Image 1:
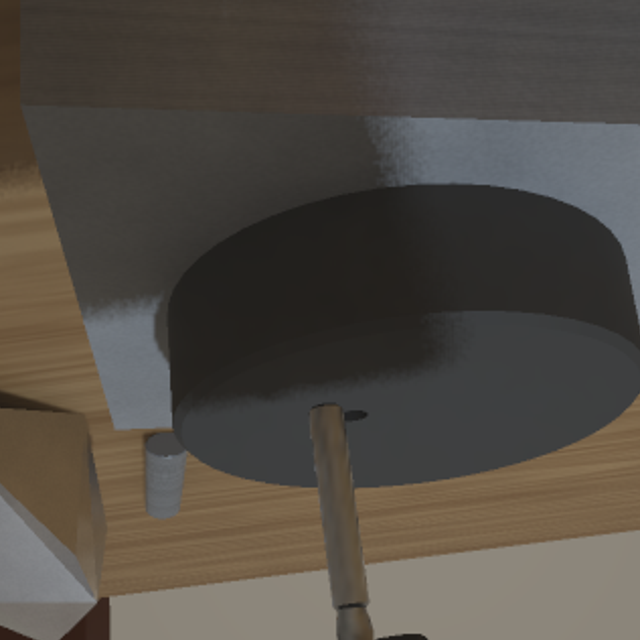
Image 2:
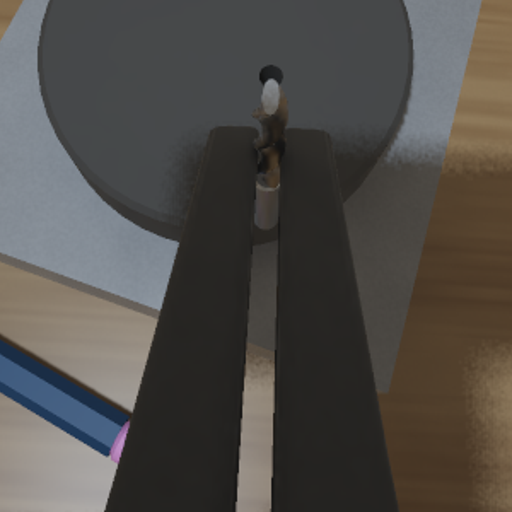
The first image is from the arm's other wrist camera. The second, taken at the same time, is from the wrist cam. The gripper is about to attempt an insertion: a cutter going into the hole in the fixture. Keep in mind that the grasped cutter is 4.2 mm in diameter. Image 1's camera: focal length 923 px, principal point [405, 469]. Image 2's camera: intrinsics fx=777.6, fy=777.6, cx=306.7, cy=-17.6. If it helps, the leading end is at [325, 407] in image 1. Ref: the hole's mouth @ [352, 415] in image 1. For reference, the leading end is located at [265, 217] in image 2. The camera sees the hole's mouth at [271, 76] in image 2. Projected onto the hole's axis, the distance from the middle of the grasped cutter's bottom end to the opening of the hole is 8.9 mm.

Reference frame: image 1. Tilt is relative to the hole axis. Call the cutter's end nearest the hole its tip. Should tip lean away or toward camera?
away
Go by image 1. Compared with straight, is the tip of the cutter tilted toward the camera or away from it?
The tip is tilted 2° toward the camera.
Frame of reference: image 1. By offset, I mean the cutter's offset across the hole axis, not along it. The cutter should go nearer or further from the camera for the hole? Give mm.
Further, 28.5 mm.
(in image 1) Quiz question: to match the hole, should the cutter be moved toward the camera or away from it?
Away from it
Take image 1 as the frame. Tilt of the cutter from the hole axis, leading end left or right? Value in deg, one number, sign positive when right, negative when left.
-2
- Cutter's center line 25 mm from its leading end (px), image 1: [352, 616]
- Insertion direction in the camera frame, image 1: [-0.12, -0.95, 0.28]
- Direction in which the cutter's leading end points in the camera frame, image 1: [-0.15, -0.96, 0.24]
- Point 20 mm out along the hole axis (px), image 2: [276, 34]
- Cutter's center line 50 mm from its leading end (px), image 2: [270, 109]
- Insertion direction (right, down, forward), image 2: [-0.08, 0.47, 0.88]
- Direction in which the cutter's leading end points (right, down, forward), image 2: [-0.06, 0.50, 0.86]
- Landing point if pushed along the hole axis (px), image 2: [264, 227]
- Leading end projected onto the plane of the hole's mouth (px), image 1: [318, 339]
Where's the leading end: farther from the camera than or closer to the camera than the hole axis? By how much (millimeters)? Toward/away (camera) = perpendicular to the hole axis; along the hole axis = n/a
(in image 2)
Closer, 28.6 mm
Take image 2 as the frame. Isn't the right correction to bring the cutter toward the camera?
No
